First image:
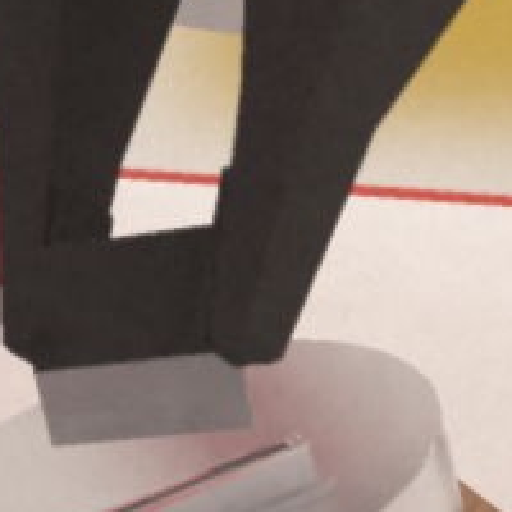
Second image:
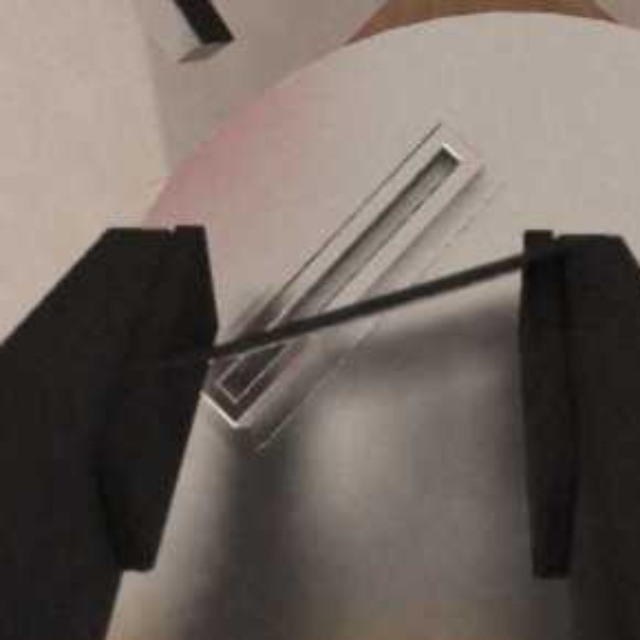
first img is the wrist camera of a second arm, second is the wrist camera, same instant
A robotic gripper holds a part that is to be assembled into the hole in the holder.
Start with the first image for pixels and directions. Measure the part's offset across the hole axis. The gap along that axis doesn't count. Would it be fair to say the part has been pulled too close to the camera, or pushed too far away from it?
pushed

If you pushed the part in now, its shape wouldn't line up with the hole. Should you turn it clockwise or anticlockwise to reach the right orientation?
Turn it anticlockwise.

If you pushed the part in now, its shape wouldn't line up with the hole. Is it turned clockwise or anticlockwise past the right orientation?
It's turned clockwise past it.

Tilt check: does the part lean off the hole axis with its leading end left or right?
left

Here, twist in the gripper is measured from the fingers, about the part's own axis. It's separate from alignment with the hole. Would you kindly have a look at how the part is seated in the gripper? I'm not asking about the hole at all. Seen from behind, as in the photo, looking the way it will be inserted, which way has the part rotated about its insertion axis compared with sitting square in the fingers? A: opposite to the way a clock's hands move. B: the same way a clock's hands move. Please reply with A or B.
A

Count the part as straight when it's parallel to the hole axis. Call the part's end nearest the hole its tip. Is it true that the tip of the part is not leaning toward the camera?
No

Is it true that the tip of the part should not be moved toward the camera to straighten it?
Yes

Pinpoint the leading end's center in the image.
(151, 436)

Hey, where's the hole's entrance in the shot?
(185, 484)

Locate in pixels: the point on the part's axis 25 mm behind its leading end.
(108, 241)

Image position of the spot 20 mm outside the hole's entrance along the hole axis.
(138, 336)

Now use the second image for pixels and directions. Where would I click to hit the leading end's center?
(402, 304)

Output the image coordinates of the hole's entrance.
(341, 269)

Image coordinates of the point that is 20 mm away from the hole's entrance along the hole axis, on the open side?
(311, 230)

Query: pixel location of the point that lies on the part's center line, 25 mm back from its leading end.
(366, 303)

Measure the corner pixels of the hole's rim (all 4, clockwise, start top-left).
(443, 145), (459, 160), (235, 399), (218, 383)

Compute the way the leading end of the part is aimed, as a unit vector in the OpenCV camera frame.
[0.05, 0.12, 0.99]

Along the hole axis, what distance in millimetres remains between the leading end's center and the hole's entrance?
4.7 mm

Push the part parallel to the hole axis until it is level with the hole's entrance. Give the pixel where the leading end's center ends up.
(405, 310)

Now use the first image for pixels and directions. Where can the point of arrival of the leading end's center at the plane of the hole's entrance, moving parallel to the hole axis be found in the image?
(162, 469)

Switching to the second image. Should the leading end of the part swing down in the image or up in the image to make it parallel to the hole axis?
down

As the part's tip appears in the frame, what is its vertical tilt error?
Tip tilted up
